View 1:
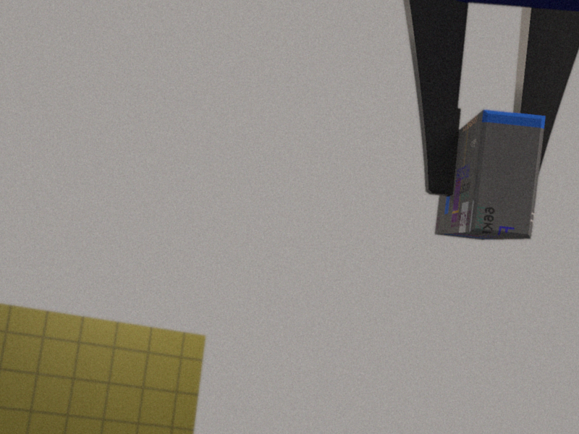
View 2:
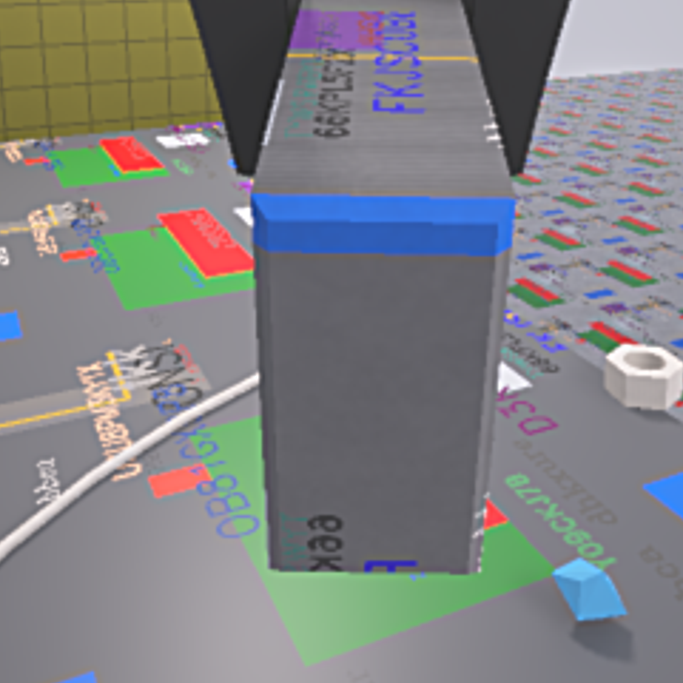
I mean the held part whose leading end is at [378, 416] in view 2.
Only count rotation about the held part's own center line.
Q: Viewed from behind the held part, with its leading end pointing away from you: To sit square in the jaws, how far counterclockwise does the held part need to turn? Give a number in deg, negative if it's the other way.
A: -1
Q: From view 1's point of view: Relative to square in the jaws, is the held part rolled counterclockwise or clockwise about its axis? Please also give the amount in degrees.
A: clockwise, 1°
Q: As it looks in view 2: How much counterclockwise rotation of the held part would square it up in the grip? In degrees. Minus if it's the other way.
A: 1
